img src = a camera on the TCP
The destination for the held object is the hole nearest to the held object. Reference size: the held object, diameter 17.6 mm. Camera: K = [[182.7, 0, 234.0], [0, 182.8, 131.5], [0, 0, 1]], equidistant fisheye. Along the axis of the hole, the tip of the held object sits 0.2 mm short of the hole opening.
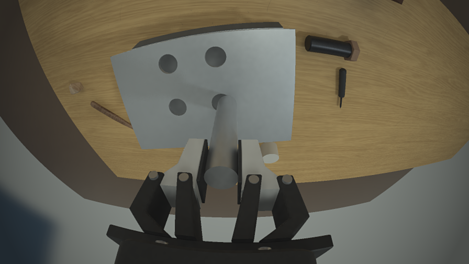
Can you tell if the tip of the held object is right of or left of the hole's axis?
Right
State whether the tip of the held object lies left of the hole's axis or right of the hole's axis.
Right
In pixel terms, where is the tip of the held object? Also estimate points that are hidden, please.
(227,104)
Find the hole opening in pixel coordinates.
(221,103)
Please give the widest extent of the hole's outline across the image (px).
20 px
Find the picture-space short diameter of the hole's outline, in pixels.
18 px
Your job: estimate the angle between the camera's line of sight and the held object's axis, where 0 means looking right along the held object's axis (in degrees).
24°
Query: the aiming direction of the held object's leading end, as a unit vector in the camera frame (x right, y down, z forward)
[0.00, -0.54, 0.84]
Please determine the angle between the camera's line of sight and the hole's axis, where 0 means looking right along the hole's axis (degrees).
24°
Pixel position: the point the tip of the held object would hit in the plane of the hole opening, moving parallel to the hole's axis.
(227,104)
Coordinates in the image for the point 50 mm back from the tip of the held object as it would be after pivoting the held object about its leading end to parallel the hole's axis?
(223,134)
